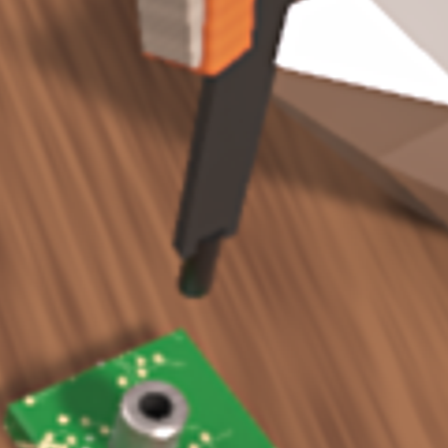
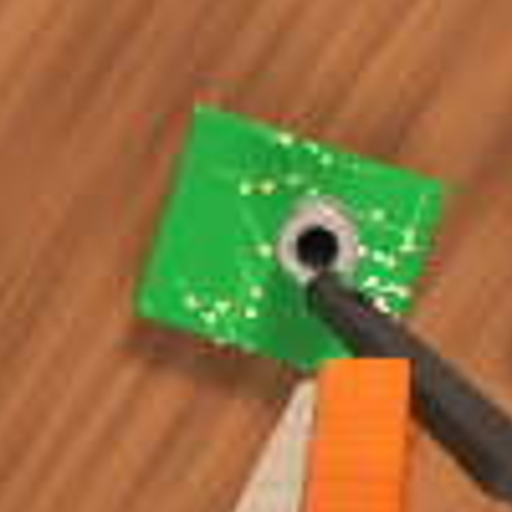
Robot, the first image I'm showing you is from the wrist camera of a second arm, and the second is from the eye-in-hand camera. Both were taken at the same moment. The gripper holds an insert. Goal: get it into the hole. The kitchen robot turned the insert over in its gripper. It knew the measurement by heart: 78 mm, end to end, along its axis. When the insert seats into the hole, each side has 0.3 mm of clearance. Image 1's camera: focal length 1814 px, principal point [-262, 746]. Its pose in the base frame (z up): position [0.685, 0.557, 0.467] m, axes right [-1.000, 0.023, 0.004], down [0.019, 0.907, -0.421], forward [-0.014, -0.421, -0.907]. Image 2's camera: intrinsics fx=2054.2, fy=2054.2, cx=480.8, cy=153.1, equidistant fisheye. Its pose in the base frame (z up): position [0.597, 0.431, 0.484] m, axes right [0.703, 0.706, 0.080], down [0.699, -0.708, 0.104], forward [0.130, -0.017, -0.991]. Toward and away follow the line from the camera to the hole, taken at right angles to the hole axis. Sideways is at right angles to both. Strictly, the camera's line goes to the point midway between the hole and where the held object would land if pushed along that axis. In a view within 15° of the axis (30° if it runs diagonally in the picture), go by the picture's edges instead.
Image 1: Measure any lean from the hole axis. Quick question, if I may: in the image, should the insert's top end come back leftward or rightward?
It should come back 4° rightward.
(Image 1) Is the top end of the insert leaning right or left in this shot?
Left.
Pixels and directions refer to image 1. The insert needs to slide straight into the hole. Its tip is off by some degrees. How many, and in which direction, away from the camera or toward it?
9 degrees, away from the camera.
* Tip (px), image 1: [194, 284]
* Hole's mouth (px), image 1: [155, 406]
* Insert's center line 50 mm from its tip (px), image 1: [251, 17]
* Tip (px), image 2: [327, 290]
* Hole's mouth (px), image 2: [316, 248]
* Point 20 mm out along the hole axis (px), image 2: [316, 277]
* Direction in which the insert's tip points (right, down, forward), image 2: [-0.25, -0.11, 0.96]
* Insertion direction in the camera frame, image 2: [-0.08, -0.10, 0.99]
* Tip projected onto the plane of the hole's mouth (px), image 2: [326, 249]
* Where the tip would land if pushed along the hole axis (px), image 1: [149, 409]
